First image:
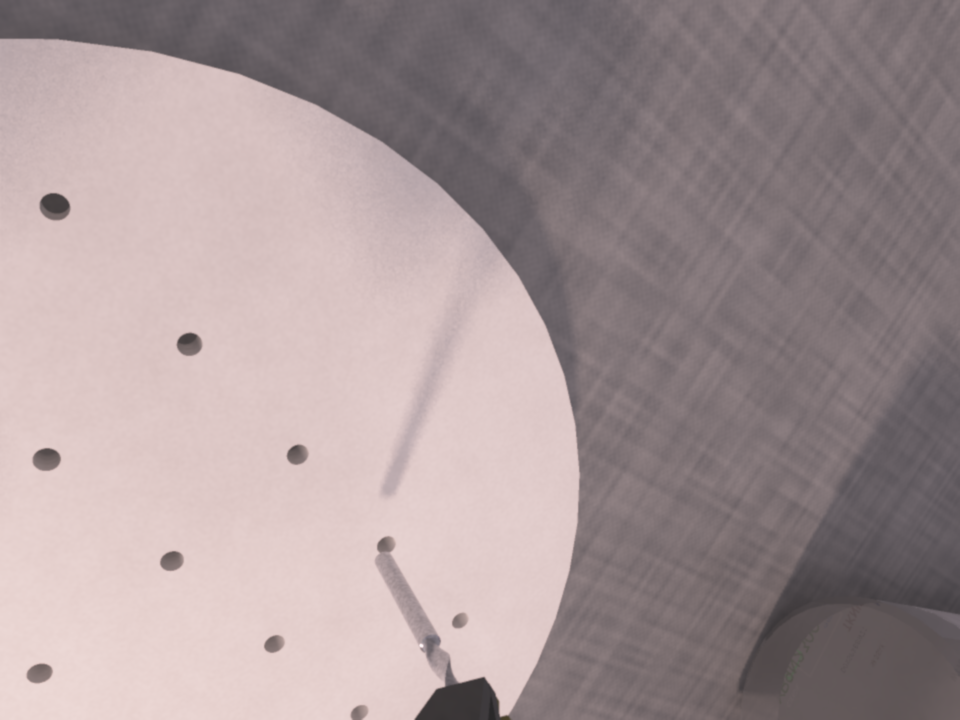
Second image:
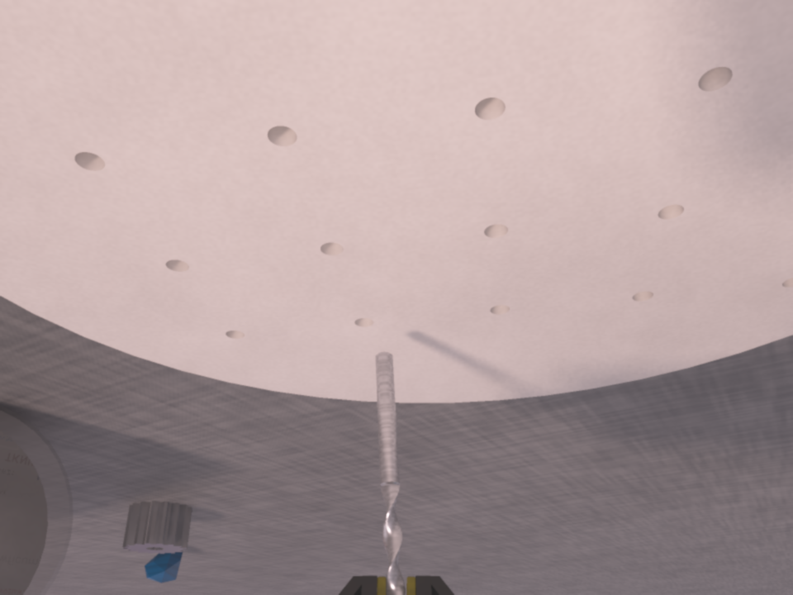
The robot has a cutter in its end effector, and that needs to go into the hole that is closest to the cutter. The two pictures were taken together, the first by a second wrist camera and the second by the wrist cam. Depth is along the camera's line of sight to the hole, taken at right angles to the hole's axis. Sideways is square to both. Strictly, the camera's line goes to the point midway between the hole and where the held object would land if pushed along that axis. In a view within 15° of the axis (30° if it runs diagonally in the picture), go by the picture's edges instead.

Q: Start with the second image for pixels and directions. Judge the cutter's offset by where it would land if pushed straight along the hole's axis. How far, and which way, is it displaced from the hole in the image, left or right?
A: 3 mm right

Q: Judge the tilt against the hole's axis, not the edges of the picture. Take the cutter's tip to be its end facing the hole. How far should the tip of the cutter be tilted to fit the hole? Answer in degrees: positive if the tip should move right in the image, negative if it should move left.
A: +2°

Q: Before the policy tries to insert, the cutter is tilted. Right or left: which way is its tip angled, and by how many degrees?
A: Left, 2 degrees

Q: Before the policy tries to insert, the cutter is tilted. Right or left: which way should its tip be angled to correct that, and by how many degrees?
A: Right, 2 degrees

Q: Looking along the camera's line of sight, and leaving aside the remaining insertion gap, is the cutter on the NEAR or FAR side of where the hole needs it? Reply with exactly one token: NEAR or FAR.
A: NEAR

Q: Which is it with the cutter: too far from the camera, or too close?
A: Too close to the camera, 2 mm.
